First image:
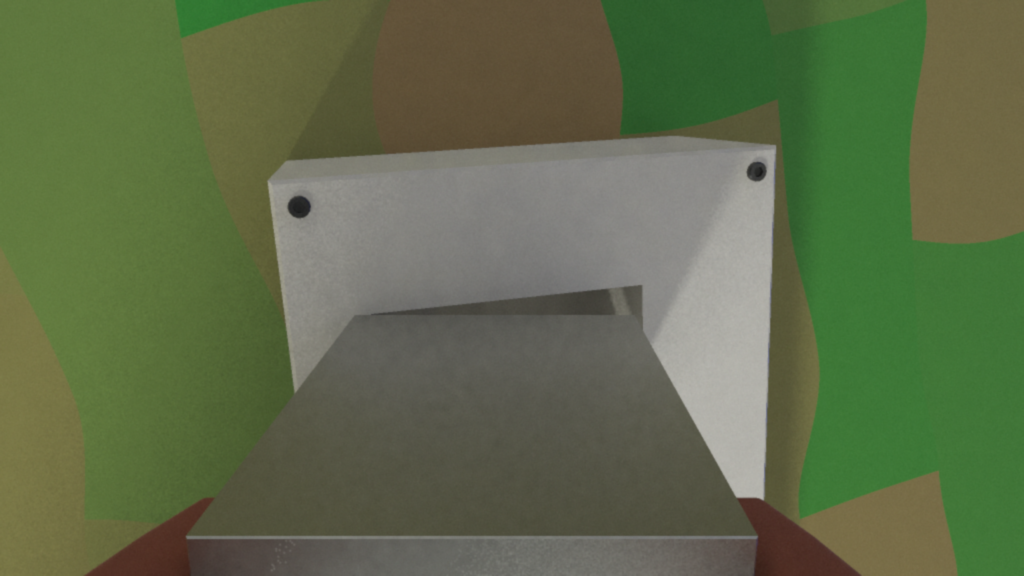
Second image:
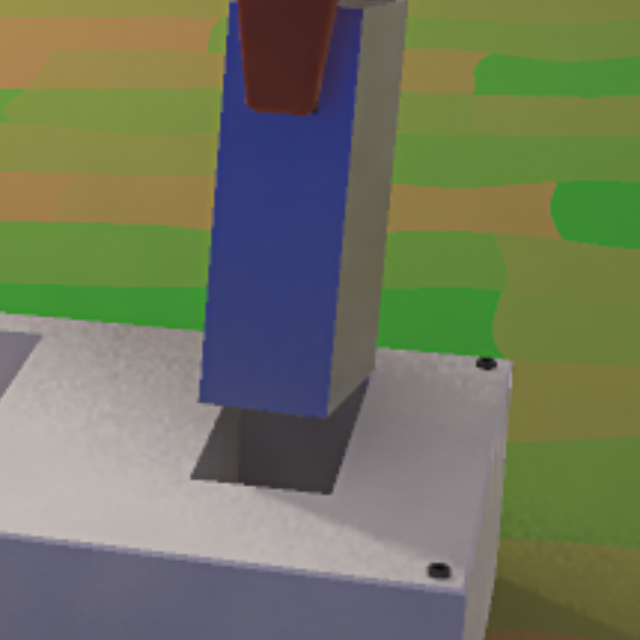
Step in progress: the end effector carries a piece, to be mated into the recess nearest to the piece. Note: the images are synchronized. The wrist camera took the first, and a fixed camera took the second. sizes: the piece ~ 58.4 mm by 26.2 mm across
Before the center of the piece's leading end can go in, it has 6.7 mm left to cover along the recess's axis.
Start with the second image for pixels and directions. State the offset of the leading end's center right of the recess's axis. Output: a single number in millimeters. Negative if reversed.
+0.9
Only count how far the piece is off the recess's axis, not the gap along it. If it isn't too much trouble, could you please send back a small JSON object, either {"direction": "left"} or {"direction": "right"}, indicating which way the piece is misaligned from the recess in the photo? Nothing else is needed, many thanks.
{"direction": "right"}
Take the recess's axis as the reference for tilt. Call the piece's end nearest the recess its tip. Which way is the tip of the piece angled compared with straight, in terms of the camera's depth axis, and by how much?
Toward the camera, 13°
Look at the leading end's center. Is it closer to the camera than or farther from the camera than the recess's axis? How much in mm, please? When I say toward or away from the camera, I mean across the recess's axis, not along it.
5.9 mm farther
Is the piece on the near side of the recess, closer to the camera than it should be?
No
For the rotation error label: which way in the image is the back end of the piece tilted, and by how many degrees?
Right, 2°
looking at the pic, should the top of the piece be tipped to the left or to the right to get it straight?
left
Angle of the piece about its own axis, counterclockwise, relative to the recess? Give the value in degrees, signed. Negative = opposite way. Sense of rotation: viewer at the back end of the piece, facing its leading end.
-3
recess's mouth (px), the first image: x=515, y=360
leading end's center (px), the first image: x=494, y=373
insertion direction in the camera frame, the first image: [-0.22, -0.22, 0.95]
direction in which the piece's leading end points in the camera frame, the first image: [0.00, -0.23, 0.97]
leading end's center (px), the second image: x=290, y=386
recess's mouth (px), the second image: x=284, y=425
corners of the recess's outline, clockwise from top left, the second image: x=242, y=363, x=371, y=376, x=331, y=495, x=189, y=479
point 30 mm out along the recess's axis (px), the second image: x=289, y=295
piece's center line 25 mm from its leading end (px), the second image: x=299, y=271
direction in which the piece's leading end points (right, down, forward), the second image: [-0.04, 0.98, 0.19]
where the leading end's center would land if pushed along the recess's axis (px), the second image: x=288, y=414
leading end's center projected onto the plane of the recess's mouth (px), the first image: x=489, y=363
